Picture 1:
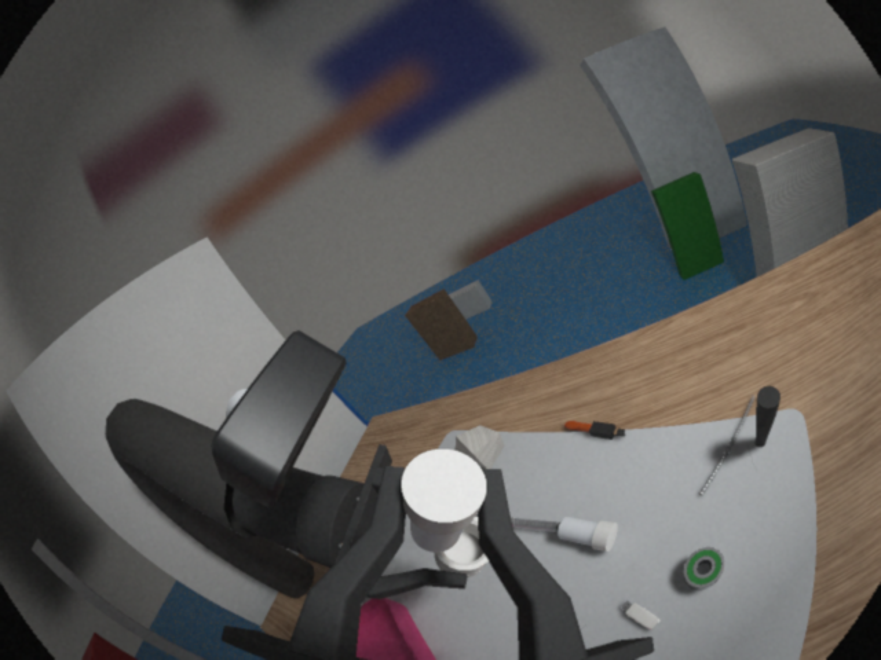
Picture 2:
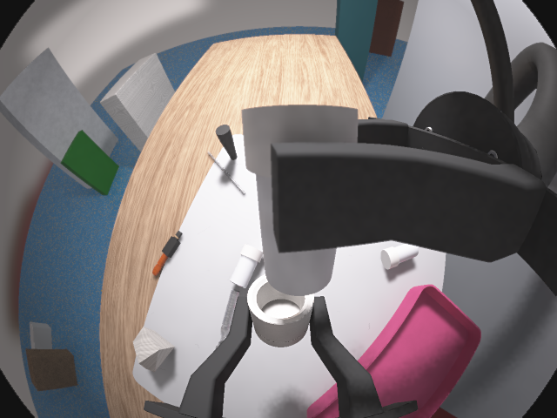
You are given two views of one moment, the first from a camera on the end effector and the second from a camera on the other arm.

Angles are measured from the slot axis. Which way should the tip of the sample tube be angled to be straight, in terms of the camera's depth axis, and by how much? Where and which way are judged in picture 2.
Away from the camera, 3°
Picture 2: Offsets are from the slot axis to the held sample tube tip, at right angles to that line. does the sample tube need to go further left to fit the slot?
yes
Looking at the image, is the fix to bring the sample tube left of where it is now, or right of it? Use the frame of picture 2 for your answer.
The fix is to bring it left.
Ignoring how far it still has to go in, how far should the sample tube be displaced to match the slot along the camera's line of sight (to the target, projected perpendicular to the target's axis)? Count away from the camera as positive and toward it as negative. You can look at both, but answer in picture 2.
+14.3 mm
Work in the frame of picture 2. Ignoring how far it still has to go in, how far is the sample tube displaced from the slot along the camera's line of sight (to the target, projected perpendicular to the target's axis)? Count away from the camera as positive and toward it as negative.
-14.3 mm
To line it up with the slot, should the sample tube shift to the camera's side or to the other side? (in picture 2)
the other side
